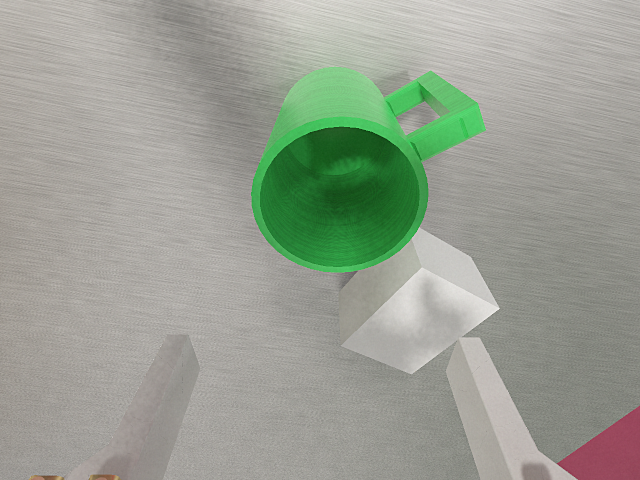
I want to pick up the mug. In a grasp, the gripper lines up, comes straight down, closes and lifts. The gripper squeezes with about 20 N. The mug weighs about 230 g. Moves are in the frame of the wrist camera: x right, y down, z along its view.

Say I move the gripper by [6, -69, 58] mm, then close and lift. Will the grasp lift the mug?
Yes

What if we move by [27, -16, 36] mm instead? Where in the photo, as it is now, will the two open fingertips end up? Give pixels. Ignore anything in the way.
[279, 293] and [478, 295]

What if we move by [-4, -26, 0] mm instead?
[184, 282] and [441, 284]

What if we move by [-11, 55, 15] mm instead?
[181, 475] and [410, 478]

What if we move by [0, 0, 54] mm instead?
[232, 318] and [411, 320]

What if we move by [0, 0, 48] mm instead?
[229, 321] and [414, 323]

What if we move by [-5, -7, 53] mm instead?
[221, 305] and [401, 307]

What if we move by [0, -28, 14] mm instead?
[207, 273] and [438, 275]
